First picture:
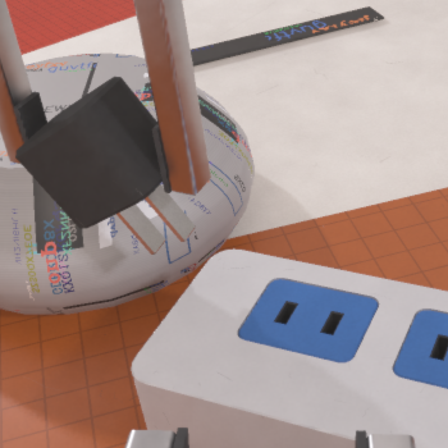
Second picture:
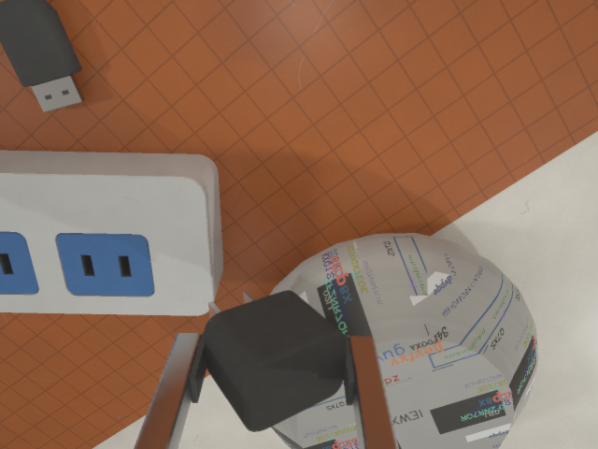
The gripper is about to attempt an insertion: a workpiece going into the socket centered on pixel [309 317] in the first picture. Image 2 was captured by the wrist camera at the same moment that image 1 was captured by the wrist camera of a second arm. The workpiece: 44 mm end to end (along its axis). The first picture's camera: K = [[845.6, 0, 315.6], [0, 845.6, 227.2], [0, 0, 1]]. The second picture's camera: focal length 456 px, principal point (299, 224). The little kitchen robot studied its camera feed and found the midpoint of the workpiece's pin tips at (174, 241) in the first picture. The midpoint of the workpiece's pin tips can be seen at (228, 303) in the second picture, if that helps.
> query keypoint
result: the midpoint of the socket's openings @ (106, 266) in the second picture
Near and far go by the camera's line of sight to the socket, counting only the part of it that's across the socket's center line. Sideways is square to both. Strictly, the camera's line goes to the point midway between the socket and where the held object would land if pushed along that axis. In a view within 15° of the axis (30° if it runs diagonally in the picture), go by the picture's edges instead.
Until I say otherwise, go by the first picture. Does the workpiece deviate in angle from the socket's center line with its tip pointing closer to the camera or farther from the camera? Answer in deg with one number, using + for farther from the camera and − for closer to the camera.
-17
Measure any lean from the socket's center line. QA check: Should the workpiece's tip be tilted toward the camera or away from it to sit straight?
The tip should be tilted 17° away from the camera.
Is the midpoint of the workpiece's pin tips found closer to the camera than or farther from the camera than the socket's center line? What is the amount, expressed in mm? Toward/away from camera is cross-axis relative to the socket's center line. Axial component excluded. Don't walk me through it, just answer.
Farther, 29.6 mm
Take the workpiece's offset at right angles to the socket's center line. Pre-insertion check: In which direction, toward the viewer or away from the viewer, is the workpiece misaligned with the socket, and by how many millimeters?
Away from the viewer, 29.6 mm
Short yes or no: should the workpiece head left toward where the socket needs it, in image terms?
No
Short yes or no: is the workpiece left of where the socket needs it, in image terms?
Yes
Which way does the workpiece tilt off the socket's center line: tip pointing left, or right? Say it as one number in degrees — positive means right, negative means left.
29
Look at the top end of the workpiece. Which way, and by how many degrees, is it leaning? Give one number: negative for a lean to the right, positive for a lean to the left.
+29°
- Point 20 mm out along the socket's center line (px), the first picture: (303, 256)
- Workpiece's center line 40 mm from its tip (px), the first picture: (75, 126)
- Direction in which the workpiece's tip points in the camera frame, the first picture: [0.57, 0.74, 0.35]
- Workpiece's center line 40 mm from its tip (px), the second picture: (291, 373)
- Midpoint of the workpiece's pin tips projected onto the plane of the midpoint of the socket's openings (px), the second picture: (231, 289)
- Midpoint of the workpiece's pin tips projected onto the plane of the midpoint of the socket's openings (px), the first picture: (178, 265)
